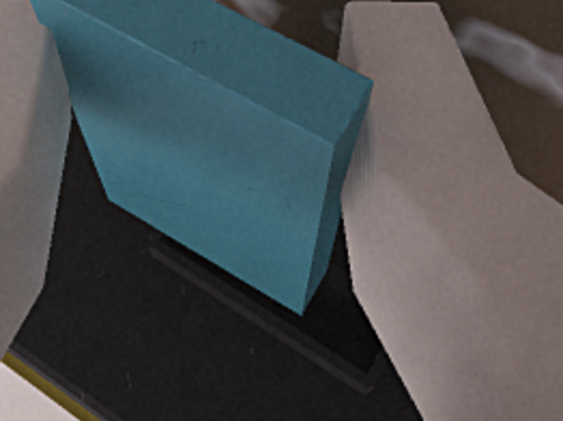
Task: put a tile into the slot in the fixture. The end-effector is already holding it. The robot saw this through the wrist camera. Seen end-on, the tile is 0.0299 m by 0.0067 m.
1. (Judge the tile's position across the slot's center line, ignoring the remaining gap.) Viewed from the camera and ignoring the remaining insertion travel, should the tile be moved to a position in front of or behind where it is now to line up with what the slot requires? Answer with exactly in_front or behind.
in_front
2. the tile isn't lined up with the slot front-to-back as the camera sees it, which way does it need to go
forward, toward the camera
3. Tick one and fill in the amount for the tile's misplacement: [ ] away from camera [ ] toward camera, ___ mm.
Away from camera, 5.6 mm
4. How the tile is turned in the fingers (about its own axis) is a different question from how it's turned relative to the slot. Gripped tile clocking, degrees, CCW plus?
-31°
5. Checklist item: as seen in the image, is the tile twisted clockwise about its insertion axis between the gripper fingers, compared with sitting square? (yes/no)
Yes
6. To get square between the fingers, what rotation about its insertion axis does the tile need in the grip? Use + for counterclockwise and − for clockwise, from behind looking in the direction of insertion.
31°
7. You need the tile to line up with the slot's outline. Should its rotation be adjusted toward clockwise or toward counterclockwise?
It should be adjusted toward clockwise.
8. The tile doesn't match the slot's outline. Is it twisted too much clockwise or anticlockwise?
anticlockwise
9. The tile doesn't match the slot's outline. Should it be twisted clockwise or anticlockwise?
clockwise
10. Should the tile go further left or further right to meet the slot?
right
